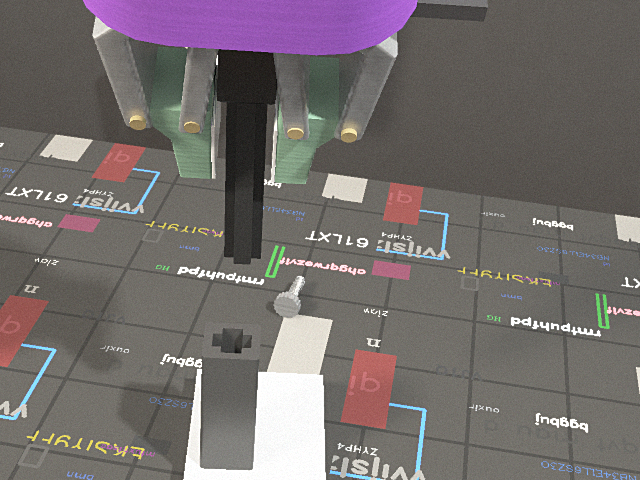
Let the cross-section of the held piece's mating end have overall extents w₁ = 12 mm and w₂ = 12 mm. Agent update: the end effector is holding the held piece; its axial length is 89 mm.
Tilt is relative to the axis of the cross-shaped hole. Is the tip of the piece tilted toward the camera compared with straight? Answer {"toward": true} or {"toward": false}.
{"toward": false}
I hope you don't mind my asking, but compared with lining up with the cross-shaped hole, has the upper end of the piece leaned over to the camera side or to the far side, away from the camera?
Camera side
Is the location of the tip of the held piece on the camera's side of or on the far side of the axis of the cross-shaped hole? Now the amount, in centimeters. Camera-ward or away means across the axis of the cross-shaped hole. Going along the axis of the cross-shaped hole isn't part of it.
0.19 cm to the camera's side
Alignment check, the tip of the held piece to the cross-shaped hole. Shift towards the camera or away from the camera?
Away
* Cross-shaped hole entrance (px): [231, 340]
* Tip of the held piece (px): [242, 253]
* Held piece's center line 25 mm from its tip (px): [244, 191]
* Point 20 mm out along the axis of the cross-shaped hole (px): [233, 294]
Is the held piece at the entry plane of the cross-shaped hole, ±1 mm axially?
No
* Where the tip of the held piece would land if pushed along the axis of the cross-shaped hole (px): [239, 344]
